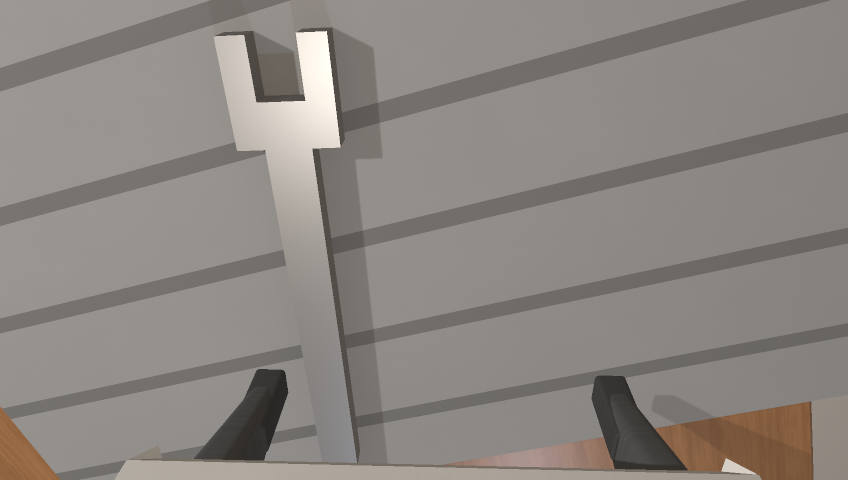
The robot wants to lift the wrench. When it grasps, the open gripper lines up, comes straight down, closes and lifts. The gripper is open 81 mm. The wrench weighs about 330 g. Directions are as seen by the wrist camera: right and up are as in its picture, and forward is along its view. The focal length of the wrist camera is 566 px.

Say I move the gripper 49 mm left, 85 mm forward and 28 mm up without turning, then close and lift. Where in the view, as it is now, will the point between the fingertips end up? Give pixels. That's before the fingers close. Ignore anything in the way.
[315, 264]

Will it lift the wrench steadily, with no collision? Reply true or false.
true

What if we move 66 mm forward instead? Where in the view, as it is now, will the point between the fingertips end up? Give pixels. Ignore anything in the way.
[434, 340]

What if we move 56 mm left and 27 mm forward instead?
[255, 362]
